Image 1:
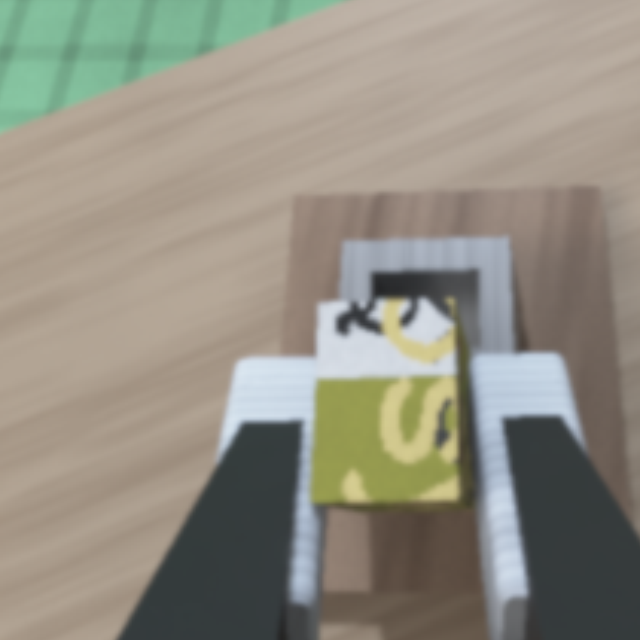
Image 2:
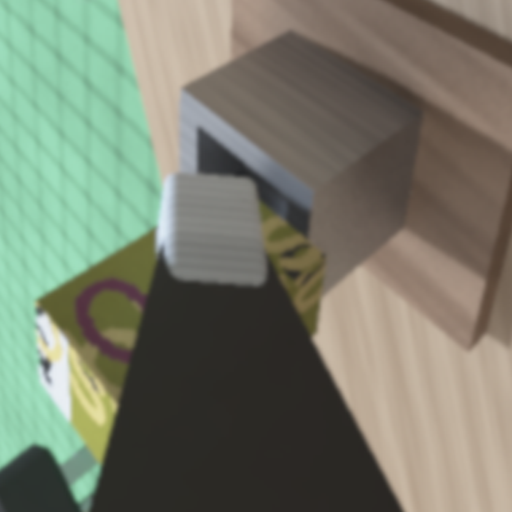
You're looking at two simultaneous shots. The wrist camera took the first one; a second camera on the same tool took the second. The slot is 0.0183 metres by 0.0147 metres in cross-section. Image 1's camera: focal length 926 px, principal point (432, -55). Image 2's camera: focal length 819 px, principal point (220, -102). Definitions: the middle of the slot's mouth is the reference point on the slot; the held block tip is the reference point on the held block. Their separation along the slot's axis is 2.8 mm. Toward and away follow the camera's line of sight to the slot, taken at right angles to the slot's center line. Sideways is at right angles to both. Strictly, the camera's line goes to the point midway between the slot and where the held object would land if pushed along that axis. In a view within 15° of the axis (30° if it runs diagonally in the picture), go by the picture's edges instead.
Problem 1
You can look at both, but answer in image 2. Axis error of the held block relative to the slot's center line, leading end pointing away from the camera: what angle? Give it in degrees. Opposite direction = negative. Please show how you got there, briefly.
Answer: If it were straight, the held block would be seen about 60° from end-on
It's seen about 59° from end-on
Its back end leans 60 - 59 = 1° towards the camera, so its leading end points away from the camera
So: 1

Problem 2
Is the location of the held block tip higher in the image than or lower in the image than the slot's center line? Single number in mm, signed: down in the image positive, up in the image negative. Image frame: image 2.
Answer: 8.6

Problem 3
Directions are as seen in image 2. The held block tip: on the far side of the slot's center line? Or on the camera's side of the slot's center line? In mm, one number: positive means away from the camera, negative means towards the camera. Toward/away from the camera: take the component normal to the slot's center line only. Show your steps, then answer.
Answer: Leading end at (274, 254), slot at (238, 197)
Gap along the axis ≈ 2.8 mm
Pushed straight in, it lands at (289, 242)
Its miss has a component of 19.5 px towards the camera
Scale that way ≈ 3.73 px/mm
Offset = 19.5 / 3.73 = 5.2 mm
So: -5.2

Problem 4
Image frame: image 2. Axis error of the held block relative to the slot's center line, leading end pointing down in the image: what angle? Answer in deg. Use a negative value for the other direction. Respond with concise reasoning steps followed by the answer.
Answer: Leading end at (274, 254)
30 mm back along its center line: (80, 392)
If it were straight, that would be at (81, 399)
The difference has a component of 7.2 px up in the image
At about 9.95 px/mm, that's 7.2 / 9.95 = 0.7 mm
Its back end leans asin(0.7 / 30) = 1° that way, so its leading end points down in the image
So: 1
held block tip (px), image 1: (418, 429)
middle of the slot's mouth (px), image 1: (424, 343)
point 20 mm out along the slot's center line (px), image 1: (400, 311)
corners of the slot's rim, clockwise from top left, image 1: (370, 271), (479, 268), (482, 422), (364, 423)
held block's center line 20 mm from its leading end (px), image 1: (398, 409)
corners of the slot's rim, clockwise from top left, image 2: (197, 123), (287, 196), (280, 275), (195, 198)
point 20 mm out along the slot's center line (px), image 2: (123, 274)
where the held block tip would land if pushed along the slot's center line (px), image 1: (421, 431)
